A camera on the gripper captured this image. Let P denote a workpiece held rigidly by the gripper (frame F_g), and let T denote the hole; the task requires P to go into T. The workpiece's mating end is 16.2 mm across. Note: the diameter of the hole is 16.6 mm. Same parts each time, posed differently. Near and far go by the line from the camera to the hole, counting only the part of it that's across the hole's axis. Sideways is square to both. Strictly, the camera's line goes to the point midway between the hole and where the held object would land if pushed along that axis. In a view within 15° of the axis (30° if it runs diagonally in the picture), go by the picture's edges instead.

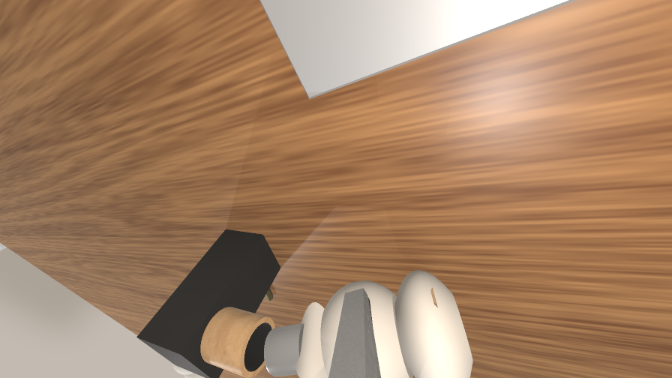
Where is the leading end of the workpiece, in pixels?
(274, 351)
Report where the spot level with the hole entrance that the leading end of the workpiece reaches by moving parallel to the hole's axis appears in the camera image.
(263, 347)

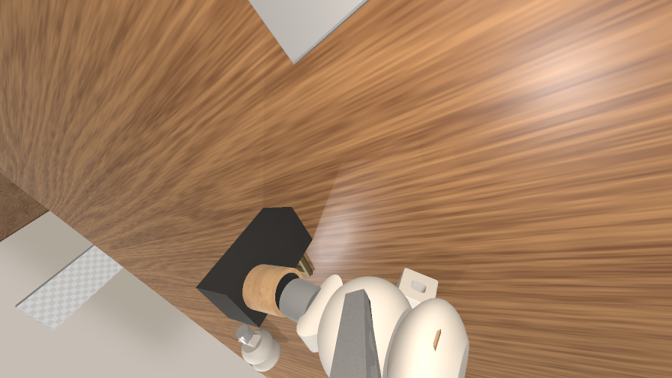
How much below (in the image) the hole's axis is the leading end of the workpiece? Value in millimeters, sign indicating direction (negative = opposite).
1.5
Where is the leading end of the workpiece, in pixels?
(292, 296)
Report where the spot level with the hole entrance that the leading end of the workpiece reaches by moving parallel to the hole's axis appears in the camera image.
(287, 295)

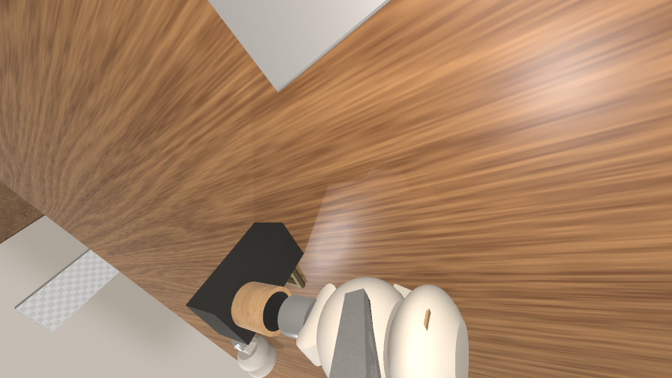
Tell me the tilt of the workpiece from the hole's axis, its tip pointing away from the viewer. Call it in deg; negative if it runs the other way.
0
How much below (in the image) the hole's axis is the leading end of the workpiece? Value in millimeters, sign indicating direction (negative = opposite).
0.0
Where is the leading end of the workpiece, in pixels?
(290, 314)
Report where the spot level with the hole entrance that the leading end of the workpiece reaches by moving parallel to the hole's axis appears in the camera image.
(277, 311)

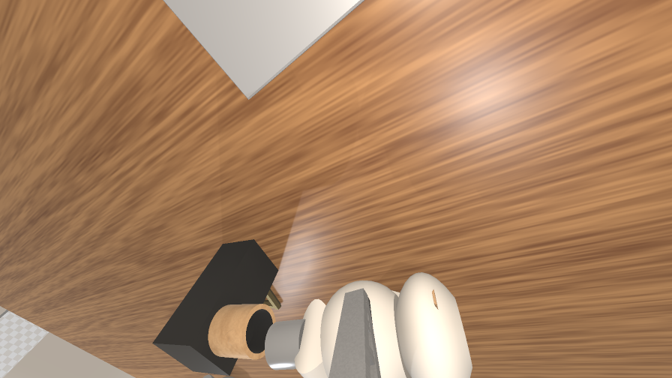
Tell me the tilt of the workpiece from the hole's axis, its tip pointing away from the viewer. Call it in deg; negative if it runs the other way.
-7
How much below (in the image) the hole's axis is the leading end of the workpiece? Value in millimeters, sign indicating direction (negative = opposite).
4.8
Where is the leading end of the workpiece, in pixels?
(275, 345)
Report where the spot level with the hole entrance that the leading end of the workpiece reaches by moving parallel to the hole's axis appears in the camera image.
(253, 343)

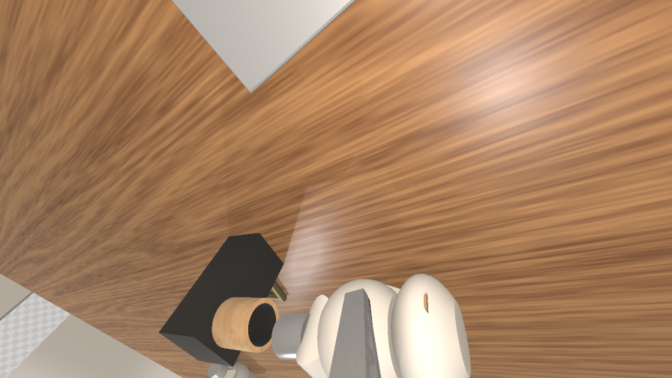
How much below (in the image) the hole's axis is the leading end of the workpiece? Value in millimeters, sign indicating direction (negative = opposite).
3.5
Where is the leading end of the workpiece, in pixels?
(284, 335)
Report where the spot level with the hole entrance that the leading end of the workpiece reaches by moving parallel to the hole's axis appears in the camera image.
(266, 334)

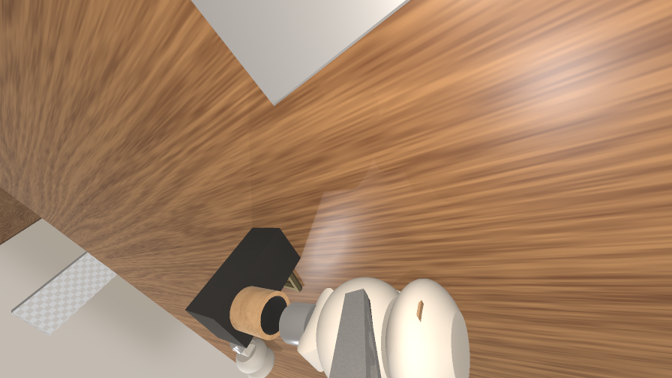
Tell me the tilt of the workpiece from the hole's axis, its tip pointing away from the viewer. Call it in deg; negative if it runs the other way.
4
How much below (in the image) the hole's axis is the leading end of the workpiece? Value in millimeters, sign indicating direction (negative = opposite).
1.1
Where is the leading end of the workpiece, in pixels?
(292, 322)
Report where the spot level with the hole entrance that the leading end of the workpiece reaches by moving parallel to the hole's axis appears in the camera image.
(272, 317)

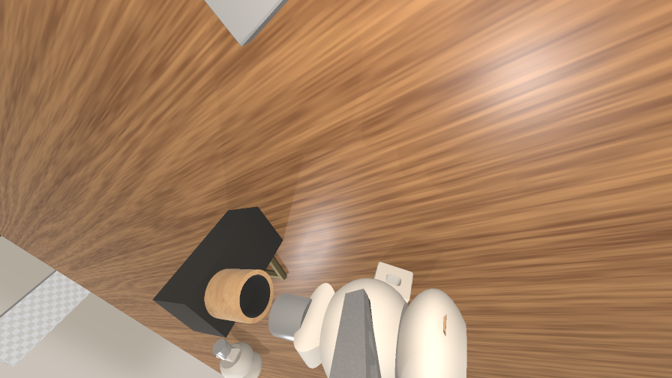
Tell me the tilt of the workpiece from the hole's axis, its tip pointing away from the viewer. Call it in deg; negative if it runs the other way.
-10
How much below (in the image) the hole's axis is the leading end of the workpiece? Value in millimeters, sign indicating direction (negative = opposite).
5.7
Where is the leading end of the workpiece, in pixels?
(280, 313)
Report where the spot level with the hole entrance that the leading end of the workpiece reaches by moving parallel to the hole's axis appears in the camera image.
(264, 311)
